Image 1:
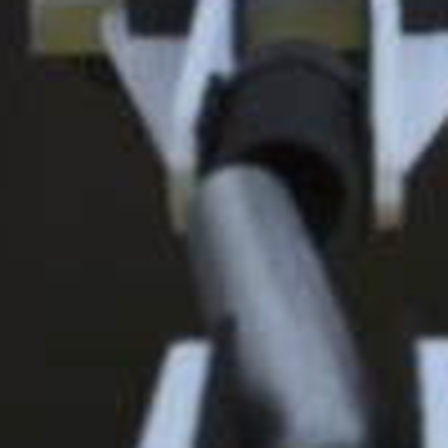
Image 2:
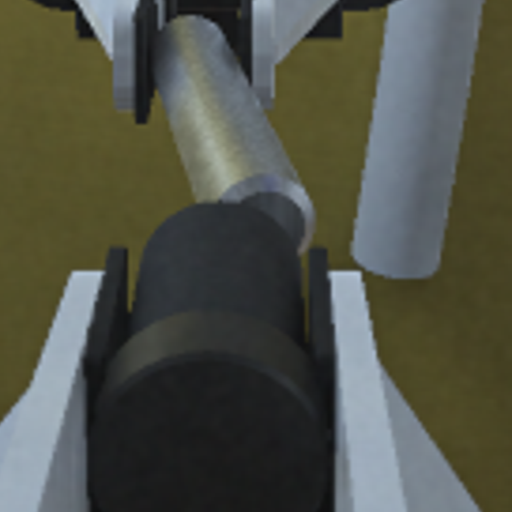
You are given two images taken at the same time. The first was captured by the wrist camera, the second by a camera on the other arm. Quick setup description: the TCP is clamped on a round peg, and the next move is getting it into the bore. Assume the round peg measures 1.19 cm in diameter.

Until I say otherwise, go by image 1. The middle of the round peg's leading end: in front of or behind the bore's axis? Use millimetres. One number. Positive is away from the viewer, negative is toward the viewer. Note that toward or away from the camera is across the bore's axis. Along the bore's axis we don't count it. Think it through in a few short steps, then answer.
Image 1: tip at (237, 214), bore at (282, 200)
Image 2: tip at (264, 230), bore at (220, 275)
Let g be the gap along the axis, d the offset away from image 1's camera, and s the offset to the right in image 1
s ≈ -4.7 mm
In image 1 it looks 2.1 mm out along the axis: 0.35 g + 0.94 d + 0.03 s = 2.1
In image 2 it looks 5.0 mm out along the axis: 0.44 g - 0.87 d - 0.22 s = 5.0
Solving: g = 7.9 mm, d = -0.6 mm
So: -0.6
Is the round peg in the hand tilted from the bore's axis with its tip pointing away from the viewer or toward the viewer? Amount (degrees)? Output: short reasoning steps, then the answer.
Tip at (237, 214)
50 mm back along its center line: (308, 421)
If it were straight, that would be at (196, 432)
The difference has a component of 21.5 px toward the viewer
At about 11.2 px/mm, that's 21.5 / 11.2 = 1.9 mm
Its rear end leans asin(1.9 / 50) = 2° that way, so its tip points away from the viewer
So: 2 deg away
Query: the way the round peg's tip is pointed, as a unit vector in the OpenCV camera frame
[-0.20, -0.20, 0.96]
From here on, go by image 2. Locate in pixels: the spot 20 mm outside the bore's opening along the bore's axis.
(225, 197)
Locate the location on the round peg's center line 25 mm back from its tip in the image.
(227, 145)
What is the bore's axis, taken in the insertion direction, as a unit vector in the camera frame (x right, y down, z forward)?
[0.00, 0.23, -0.97]
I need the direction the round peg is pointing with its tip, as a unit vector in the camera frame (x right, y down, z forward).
[0.18, 0.24, -0.95]
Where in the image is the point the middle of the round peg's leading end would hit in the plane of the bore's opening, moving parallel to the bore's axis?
(264, 262)
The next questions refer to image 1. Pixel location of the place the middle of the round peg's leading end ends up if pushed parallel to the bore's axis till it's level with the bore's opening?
(242, 189)
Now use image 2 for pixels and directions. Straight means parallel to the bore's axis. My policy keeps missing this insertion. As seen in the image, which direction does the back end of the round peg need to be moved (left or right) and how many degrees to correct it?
Right, 11 degrees
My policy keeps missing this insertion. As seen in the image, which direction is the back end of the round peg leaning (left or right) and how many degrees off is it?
Left, 11 degrees
